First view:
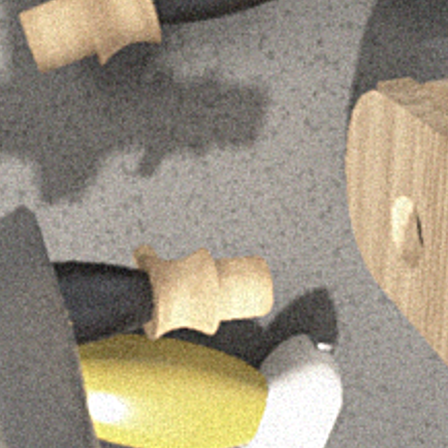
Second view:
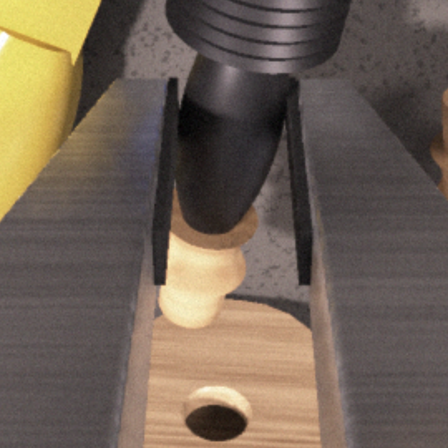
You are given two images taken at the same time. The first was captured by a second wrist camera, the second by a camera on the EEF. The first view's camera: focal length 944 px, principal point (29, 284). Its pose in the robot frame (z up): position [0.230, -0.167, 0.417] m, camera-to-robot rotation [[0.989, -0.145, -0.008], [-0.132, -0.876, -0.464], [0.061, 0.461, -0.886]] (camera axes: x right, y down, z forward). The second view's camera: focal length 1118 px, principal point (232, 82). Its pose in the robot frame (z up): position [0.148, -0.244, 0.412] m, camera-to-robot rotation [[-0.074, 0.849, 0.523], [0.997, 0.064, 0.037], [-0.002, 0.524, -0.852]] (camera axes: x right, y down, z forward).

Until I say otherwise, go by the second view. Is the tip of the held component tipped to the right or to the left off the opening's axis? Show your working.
Tip at (189, 304)
50 mm back along its center line: (250, 34)
If it were straight, that would be at (211, 13)
The difference has a component of 40.8 px to the right
At about 7.89 px/mm, that's 40.8 / 7.89 = 5.2 mm
Its back end leans asin(5.2 / 50) = 6° that way, so its tip points to the left
Answer: left
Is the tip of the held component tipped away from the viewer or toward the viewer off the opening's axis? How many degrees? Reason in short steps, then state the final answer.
If it were straight, the held component would be seen about 47° from end-on
It's seen about 43° from end-on
Its back end leans 47 - 43 = 4° toward the viewer, so its tip points away from the viewer
Answer: 4 deg away
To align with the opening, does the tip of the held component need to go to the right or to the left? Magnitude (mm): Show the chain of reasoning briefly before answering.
Tip at (189, 304), opening at (216, 413)
Gap along the axis ≈ 23.1 mm
Pushed straight in, it lands at (182, 410)
Its miss has a component of 34.7 px to the left
Scale that way ≈ 6.16 px/mm
Offset = 34.7 / 6.16 = 5.6 mm
Answer: 5.6 mm right
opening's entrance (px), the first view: (406, 232)
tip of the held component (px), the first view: (261, 284)
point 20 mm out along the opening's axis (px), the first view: (280, 251)
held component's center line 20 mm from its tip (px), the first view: (140, 296)
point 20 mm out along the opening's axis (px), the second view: (225, 322)
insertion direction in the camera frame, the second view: [-0.07, 0.85, 0.52]
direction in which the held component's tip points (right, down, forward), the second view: [-0.17, 0.79, 0.59]
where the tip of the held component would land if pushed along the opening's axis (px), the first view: (404, 264)
